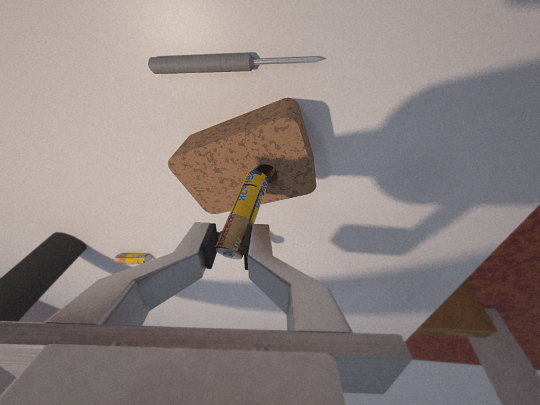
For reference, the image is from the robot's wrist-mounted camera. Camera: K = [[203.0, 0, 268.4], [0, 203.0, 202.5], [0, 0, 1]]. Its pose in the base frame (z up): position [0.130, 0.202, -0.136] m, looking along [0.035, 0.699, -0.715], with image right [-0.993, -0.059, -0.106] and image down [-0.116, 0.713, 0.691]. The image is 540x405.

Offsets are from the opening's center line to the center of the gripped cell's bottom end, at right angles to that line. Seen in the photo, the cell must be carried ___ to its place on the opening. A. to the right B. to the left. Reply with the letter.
A
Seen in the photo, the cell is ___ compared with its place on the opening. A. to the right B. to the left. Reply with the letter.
B
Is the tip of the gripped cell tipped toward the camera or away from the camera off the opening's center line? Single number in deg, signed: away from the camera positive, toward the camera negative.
-13
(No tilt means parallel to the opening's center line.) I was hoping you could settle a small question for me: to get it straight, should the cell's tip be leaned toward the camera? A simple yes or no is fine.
No
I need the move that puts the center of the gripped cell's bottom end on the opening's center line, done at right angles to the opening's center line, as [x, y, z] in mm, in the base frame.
[-4.3, 3.6, 0.0]
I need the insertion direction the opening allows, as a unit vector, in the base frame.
[0.00, 0.00, -1.00]
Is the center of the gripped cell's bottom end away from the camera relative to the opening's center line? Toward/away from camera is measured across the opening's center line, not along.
no
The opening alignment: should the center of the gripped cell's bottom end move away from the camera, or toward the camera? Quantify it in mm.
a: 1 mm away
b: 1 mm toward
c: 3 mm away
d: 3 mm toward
c
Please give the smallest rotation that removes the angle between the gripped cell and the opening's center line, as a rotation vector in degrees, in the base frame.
[12, -8, 0]
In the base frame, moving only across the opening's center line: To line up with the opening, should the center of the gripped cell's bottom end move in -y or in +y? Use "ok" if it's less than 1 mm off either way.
+y
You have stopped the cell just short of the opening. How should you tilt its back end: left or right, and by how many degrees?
Right, 6°
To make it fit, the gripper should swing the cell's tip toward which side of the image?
Left
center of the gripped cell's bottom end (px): (257, 178)
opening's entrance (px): (265, 175)
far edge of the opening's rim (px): (263, 184)
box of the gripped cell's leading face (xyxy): [246, 170, 268, 186]
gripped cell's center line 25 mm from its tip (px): (244, 211)
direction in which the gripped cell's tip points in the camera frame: [0.25, -0.80, 0.55]
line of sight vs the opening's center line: 37 degrees
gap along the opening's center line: 9 mm
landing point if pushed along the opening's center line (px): (259, 170)
